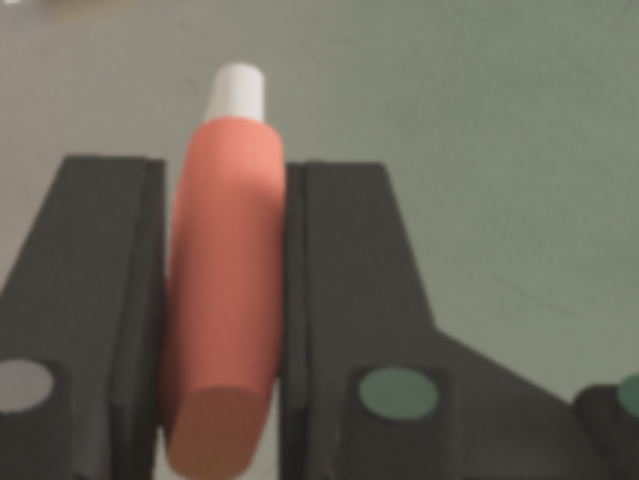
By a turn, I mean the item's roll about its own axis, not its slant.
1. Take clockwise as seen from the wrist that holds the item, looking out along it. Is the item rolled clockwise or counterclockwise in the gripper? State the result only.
clockwise
